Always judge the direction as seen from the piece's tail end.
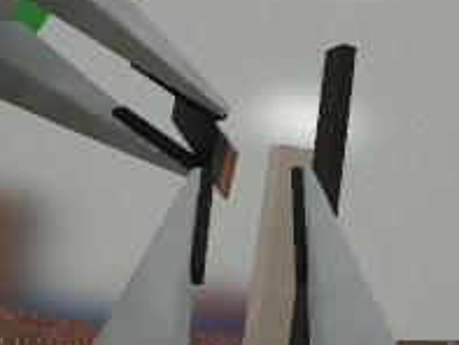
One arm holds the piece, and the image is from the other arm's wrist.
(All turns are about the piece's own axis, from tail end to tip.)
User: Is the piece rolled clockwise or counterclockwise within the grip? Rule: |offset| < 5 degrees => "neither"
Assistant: clockwise

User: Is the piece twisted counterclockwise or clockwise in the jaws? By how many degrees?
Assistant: 12 degrees clockwise
